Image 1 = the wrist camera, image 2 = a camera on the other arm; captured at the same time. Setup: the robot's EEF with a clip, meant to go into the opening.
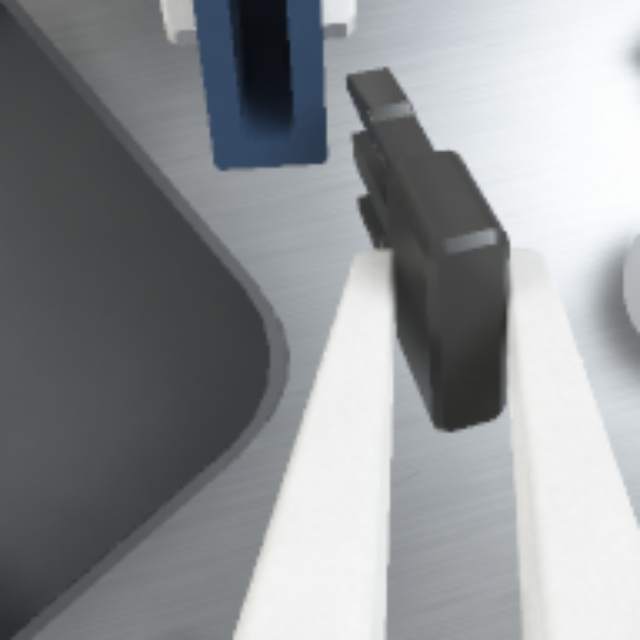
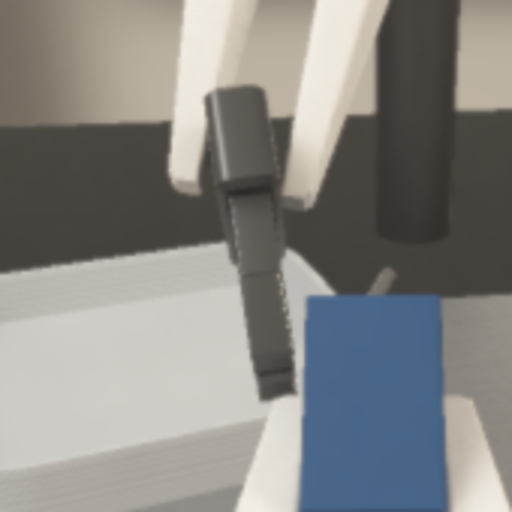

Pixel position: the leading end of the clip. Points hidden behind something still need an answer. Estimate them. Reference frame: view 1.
(373, 141)

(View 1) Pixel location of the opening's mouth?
(262, 62)

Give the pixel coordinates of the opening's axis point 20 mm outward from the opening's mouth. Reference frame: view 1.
(266, 167)

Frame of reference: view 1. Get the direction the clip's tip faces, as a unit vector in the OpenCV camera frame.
[-0.31, -0.58, 0.75]

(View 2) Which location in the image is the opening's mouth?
(373, 352)

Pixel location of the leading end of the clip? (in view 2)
(275, 378)

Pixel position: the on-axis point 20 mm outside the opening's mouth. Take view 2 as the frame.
(373, 210)

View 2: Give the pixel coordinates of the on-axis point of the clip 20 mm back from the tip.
(256, 244)

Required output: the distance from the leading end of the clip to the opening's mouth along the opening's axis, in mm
1.2 mm

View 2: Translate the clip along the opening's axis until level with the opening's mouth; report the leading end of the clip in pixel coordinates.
(275, 386)

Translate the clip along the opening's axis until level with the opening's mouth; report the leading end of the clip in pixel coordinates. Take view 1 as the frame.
(372, 136)

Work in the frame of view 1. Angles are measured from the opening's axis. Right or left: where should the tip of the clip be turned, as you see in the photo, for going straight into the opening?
right

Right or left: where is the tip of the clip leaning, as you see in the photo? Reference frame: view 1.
left

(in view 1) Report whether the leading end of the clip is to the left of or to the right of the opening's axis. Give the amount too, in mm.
Right, 12.6 mm

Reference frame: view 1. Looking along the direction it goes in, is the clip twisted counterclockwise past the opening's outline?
Yes.

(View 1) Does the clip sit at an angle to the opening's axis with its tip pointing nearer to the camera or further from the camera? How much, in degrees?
Further, 3 degrees

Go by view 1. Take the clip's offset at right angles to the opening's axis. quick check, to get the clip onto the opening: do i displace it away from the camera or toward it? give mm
toward the camera, 12.7 mm

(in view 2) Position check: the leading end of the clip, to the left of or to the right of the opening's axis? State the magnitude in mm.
Left, 12.4 mm

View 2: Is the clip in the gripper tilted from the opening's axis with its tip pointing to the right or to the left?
Right

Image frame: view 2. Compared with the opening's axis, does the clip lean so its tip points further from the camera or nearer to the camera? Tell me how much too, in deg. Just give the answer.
Further, 3 degrees
